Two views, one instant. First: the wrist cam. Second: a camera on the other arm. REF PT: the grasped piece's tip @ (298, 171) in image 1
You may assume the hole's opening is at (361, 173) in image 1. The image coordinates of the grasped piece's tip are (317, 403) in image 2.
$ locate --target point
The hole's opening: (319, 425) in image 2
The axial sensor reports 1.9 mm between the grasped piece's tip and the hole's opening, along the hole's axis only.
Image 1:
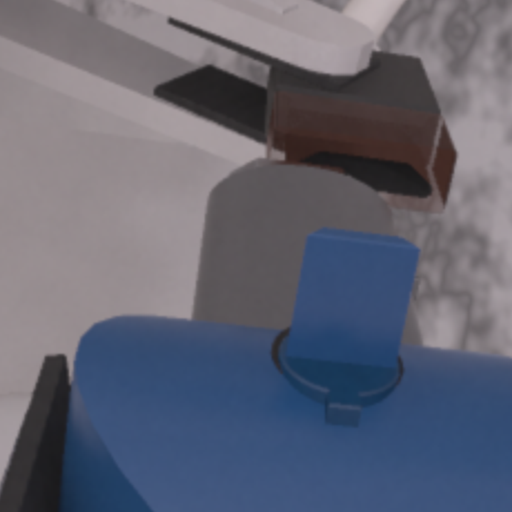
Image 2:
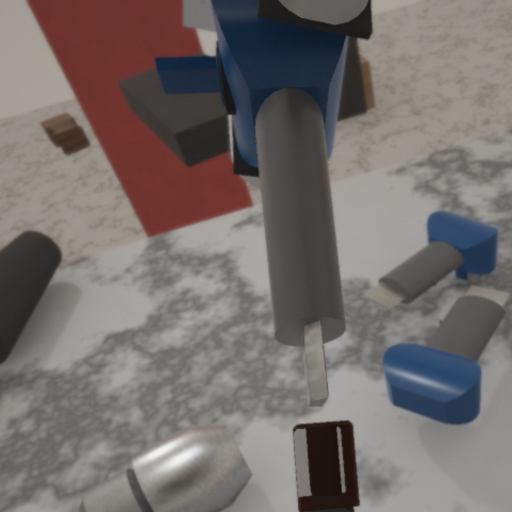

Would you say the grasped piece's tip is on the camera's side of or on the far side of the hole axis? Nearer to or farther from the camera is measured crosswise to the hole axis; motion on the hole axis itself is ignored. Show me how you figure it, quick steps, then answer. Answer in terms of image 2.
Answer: Image 2: leading end at (317, 403), hole at (319, 425)
Image 1: leading end at (298, 171), hole at (361, 173)
Let g be the gap along the axis, d the offset away from image 2's camera, and s the offset to the right in image 2
s ≈ 0.0 mm
In image 2 it looks 2.1 mm out along the axis: 1.0 g - 0.04 d = 2.1
In image 1 it looks -4.7 mm across the axis (right is positive): 0.92 d - 0.38 s = -4.7
Solving: g = 1.9 mm, d = -5.1 mm
Answer: camera's side
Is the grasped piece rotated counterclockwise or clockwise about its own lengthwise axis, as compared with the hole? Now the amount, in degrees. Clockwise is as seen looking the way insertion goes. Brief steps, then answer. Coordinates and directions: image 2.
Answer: Across its leading end, its midline runs from (309, 404) to (325, 402)
Matched to the hole, that would run from (309, 404) to (325, 402)
So it's rolled about 0°
Answer: 0°
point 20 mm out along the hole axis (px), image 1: (387, 315)
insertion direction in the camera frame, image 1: [-0.06, -0.34, 0.94]
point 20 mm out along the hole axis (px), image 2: (305, 244)
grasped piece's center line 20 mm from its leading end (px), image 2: (297, 206)
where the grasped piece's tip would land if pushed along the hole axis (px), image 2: (318, 423)
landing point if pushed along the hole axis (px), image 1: (298, 161)
